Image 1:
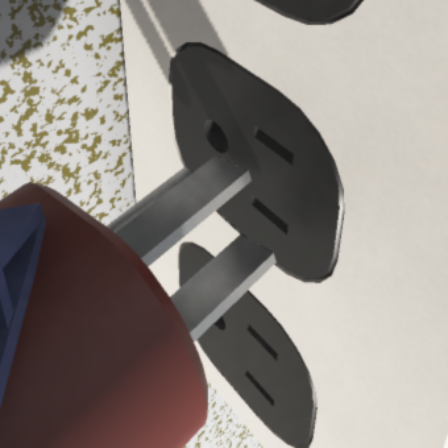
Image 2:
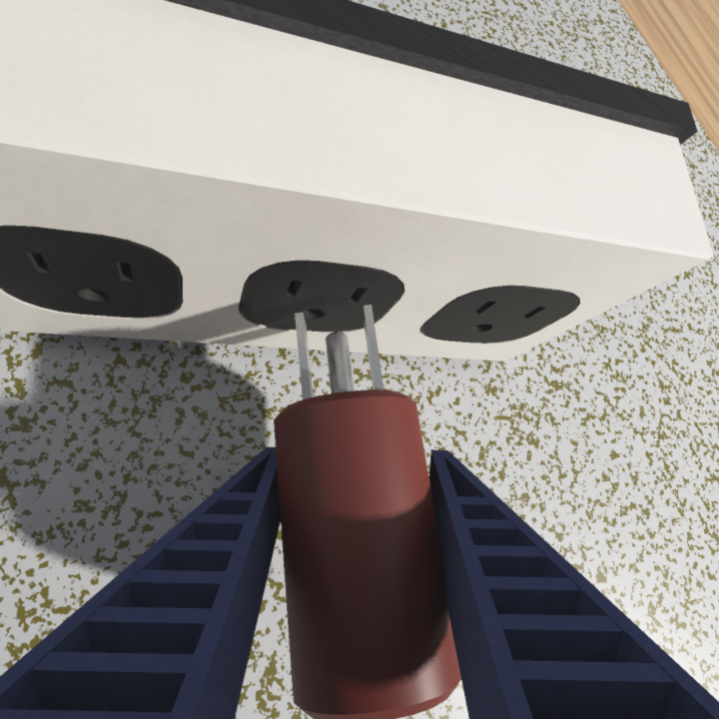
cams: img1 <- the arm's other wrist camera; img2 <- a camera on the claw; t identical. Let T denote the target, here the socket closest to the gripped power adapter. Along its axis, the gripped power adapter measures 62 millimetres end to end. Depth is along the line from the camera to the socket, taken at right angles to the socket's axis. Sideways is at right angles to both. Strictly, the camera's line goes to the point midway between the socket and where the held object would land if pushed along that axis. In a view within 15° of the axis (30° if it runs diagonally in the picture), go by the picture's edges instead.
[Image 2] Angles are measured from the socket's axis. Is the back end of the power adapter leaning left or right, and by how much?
Right, 4°
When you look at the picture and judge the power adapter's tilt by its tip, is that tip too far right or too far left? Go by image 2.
The tip is too far left.
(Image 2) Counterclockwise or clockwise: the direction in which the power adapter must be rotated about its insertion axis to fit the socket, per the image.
clockwise
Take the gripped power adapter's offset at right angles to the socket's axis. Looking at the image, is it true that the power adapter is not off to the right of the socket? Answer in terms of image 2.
No
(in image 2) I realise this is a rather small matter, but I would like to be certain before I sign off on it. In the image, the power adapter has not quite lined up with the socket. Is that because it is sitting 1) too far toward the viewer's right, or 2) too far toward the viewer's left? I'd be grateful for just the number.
1
